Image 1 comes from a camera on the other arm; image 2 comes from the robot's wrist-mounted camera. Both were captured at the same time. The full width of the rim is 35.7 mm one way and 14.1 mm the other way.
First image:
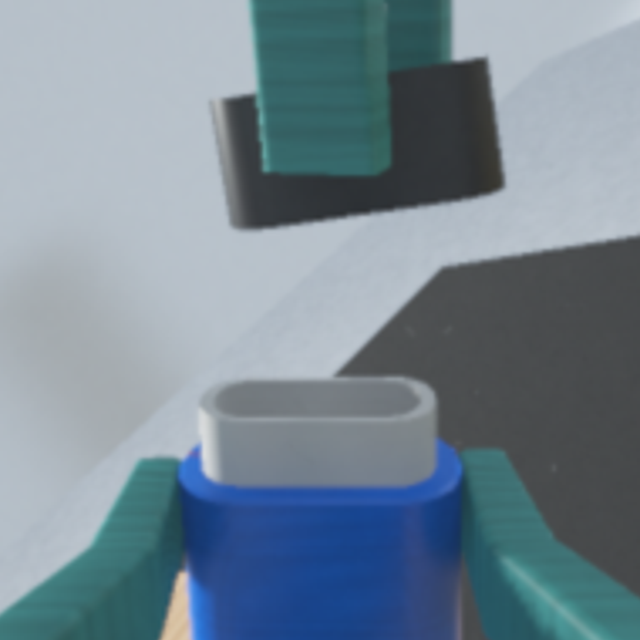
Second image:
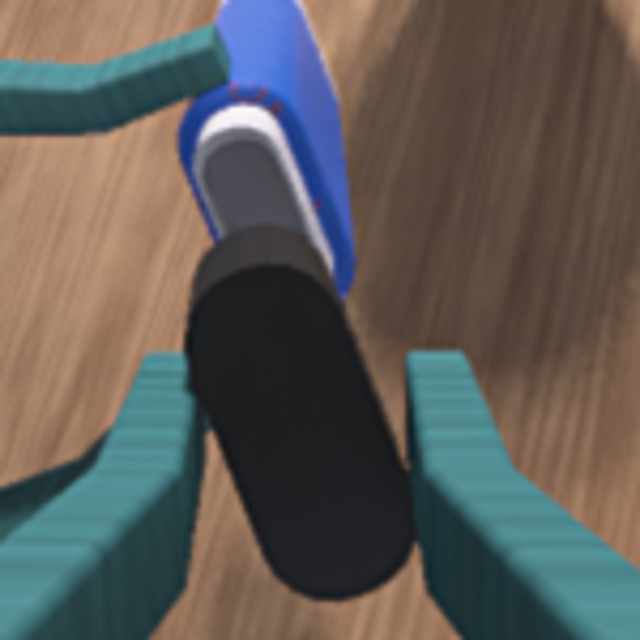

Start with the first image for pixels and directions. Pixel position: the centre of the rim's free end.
(316, 397)
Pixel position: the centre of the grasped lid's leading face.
(366, 205)
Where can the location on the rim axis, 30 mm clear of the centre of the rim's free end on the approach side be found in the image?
(309, 206)
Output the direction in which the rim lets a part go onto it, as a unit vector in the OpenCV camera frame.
[0.04, 0.98, 0.21]
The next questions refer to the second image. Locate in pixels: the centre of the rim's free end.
(264, 231)
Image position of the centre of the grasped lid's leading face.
(293, 371)
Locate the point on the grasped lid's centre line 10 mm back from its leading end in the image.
(297, 402)
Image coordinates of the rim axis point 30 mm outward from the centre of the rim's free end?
(256, 324)
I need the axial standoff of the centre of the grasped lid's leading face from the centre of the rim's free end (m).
0.0294 m
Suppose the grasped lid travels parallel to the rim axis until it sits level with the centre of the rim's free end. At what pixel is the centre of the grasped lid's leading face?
(294, 273)
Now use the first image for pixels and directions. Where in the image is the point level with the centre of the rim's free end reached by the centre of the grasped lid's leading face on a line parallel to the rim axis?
(371, 391)
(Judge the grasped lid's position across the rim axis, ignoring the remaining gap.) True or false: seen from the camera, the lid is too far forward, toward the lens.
False
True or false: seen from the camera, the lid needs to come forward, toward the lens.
True
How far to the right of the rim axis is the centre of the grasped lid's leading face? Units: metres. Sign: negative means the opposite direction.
0.0083
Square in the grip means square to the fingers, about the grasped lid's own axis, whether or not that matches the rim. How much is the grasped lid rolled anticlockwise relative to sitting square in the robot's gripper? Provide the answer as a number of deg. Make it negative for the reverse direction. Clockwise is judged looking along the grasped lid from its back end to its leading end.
20
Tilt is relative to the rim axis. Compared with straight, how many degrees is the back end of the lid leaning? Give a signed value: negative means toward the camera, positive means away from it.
+7°
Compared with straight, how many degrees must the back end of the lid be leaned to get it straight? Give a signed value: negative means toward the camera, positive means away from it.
-7°
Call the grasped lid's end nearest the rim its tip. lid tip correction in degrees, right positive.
-7
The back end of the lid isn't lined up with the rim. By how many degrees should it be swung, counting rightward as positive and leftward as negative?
+7°
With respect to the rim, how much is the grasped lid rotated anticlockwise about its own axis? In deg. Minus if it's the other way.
0
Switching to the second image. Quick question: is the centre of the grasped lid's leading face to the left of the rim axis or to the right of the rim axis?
right
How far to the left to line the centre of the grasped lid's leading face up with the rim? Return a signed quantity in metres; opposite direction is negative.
0.0051
